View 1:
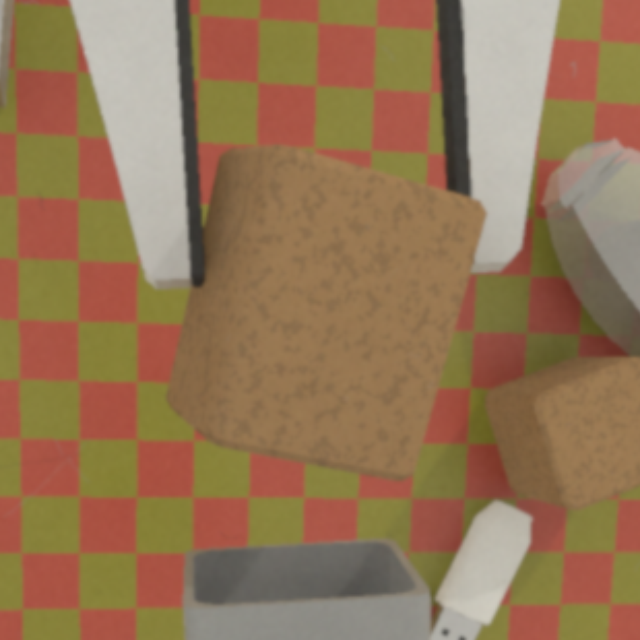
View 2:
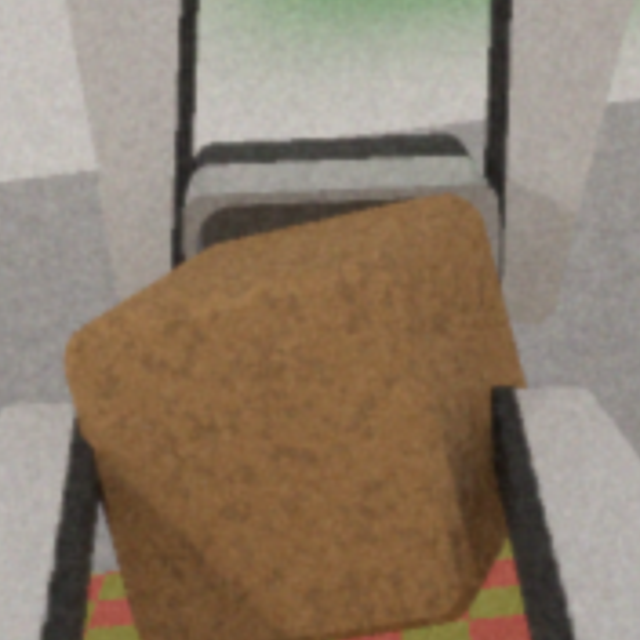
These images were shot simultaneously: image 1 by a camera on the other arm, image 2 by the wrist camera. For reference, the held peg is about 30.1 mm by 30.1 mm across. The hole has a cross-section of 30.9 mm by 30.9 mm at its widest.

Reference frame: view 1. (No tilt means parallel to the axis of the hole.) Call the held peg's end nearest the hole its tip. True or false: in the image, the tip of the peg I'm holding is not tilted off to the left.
False

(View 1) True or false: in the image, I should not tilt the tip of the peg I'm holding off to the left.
True

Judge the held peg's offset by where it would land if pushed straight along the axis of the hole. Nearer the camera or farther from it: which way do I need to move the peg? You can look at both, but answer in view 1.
Farther from it.

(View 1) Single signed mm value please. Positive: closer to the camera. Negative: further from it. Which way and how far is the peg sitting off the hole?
2.7

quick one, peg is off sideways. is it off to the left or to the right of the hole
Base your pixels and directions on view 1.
to the left

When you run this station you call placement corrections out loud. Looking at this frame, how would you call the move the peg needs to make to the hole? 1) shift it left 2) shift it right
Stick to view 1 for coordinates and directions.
2

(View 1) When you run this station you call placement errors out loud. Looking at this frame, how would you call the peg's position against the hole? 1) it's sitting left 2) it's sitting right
1
